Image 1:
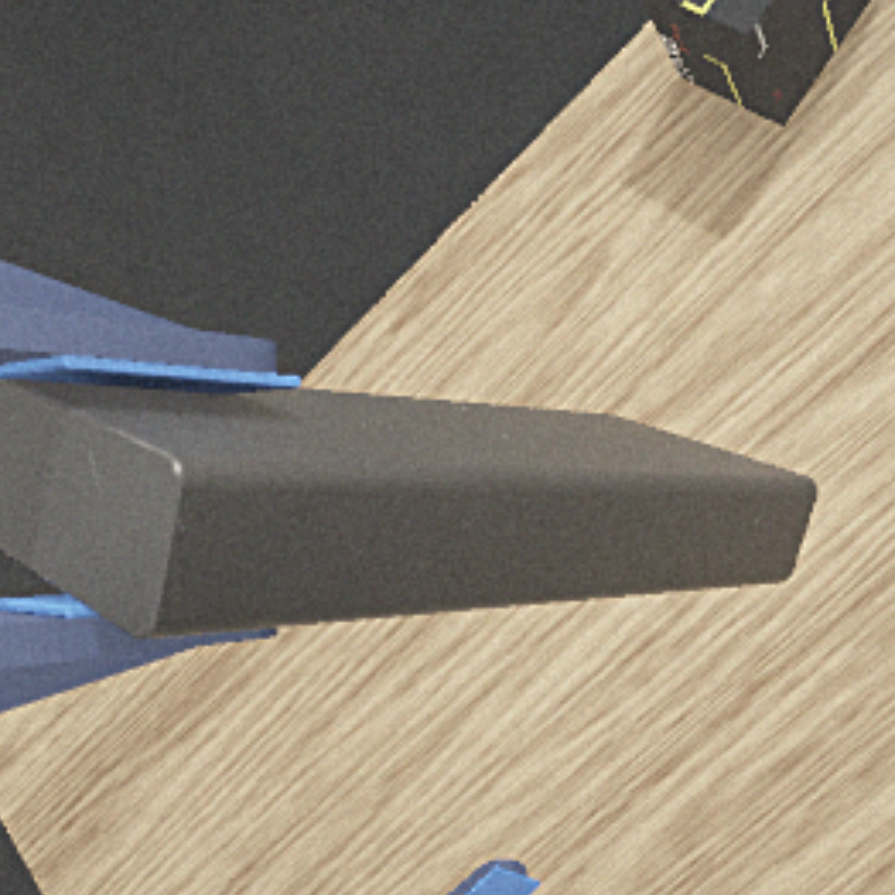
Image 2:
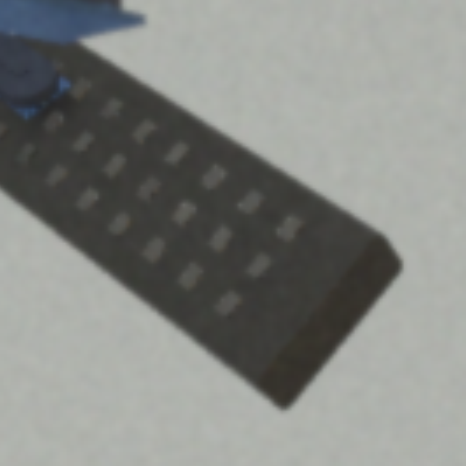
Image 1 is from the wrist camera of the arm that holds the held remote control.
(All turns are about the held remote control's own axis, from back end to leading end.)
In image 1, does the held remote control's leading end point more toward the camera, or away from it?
Away
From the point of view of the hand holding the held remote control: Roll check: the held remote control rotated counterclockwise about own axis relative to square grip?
No
